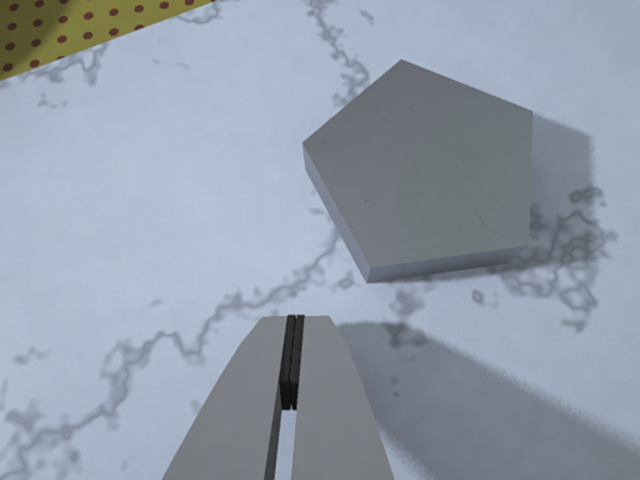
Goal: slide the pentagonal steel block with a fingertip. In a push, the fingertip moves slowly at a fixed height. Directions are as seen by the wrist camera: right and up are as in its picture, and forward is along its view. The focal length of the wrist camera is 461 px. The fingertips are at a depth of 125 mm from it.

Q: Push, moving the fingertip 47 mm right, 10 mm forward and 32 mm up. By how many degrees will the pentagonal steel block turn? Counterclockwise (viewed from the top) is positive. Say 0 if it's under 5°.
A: 31
